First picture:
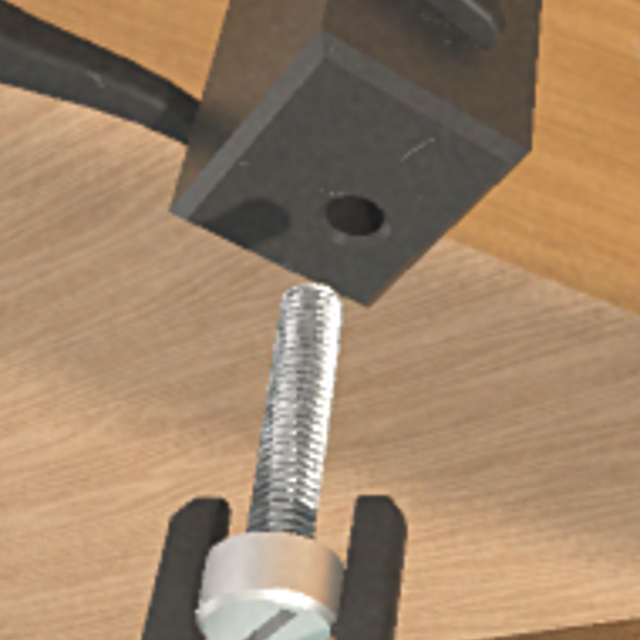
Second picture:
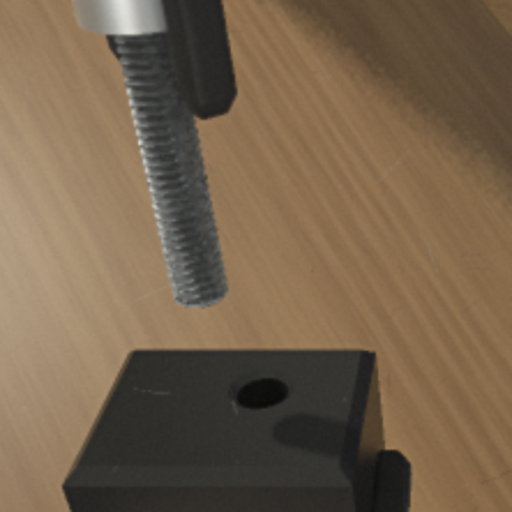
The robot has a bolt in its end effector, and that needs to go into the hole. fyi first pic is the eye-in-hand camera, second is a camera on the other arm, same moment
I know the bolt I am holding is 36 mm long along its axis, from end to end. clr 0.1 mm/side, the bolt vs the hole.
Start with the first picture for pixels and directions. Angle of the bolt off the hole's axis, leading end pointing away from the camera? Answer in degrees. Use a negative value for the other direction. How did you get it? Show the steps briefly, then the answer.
Leading end at (313, 301)
30 mm back along its center line: (275, 567)
If it were straight, that would be at (263, 564)
The difference has a component of 1.0 px further from the camera
At about 6.1 px/mm, that's 1.0 / 6.1 = 0.2 mm
Its tail end leans asin(0.2 / 30) = 0° that way
So: 0

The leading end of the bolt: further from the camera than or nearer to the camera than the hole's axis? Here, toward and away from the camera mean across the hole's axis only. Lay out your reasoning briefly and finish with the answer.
The first picture: leading end at (313, 301), hole at (353, 222)
The second picture: leading end at (201, 295), hole at (261, 388)
Let g be the gap along the axis, d the offset away from the first picture's camera, and s the offset to the right in the first picture
s ≈ -2.6 mm
In the first picture it looks 8.4 mm out along the axis: 0.72 g + 0.69 d + 0.01 s = 8.4
In the second picture it looks -4.5 mm across the axis (right is positive): 0.99 d - 0.12 s = -4.5
Solving: g = 16.4 mm, d = -4.9 mm
So: nearer

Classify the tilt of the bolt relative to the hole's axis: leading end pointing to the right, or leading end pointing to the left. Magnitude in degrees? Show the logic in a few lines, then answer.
Leading end at (313, 301)
30 mm back along its center line: (275, 567)
If it were straight, that would be at (263, 564)
The difference has a component of 13.0 px to the right
At about 12.13 px/mm, that's 13.0 / 12.13 = 1.1 mm
Its tail end leans asin(1.1 / 30) = 2° that way, so its leading end points to the left
So: left, 2°
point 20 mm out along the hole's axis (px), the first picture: (328, 365)
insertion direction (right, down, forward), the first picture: [-0.03, -0.76, 0.65]
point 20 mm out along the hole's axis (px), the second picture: (235, 245)
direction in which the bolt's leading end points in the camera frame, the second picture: [0.01, 0.82, 0.57]
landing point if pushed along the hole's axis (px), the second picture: (226, 410)
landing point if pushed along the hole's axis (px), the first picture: (335, 186)
